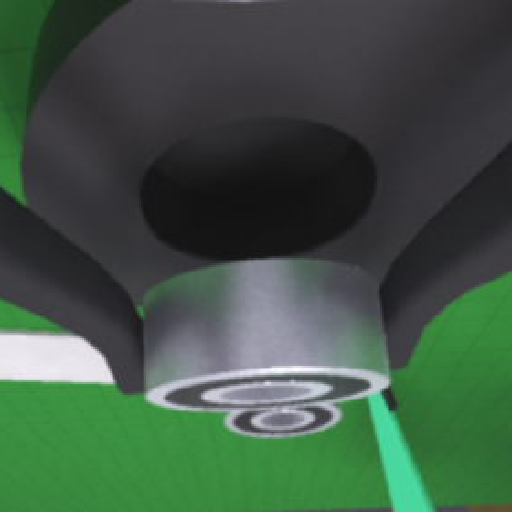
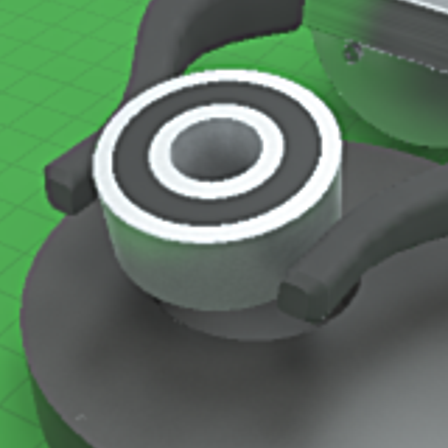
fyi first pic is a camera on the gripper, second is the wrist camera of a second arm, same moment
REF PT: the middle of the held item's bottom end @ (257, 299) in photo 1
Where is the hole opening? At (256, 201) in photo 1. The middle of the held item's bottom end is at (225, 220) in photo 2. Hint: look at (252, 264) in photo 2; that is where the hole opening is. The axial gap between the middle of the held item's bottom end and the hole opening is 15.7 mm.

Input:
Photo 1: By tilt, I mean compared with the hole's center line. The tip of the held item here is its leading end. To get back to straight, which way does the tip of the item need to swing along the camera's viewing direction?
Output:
Away from the camera
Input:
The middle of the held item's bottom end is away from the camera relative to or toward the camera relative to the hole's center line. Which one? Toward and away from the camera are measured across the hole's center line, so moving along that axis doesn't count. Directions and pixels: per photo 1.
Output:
away
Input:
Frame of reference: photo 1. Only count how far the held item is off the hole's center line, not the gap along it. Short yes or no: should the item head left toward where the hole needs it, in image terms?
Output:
No
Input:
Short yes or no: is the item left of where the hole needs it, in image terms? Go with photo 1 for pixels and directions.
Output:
Yes
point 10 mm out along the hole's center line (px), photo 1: (260, 248)
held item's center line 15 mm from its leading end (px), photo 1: (264, 381)
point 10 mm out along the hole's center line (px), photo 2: (253, 223)
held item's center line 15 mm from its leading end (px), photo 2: (217, 159)
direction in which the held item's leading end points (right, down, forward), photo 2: [0.10, 0.58, 0.81]
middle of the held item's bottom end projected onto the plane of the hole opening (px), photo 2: (226, 286)
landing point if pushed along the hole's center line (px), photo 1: (251, 227)
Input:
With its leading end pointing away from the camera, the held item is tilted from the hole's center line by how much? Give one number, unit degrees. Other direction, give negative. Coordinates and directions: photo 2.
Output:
9
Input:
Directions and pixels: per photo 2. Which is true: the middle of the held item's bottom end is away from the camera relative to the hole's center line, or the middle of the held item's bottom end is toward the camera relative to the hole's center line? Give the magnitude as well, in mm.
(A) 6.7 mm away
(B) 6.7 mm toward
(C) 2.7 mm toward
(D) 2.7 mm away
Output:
B
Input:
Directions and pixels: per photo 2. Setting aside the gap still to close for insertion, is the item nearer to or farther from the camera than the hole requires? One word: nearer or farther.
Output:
nearer
